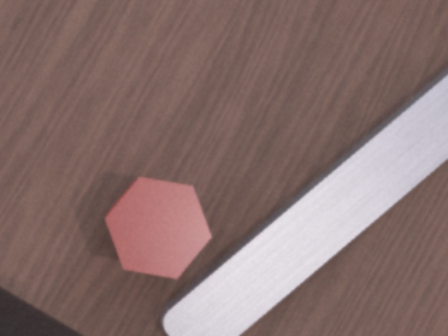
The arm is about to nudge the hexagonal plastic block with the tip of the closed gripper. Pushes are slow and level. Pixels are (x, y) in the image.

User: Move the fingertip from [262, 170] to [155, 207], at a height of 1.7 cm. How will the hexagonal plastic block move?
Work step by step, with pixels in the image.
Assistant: In the image, it goes mostly left.
The center of mass is at [153, 225].
The push's line passes above the center of mass.
Pushing left, above the center of mass, turns it counterclockwise.
Answer: It slides, and turns counterclockwise by about 40° (seen from above).
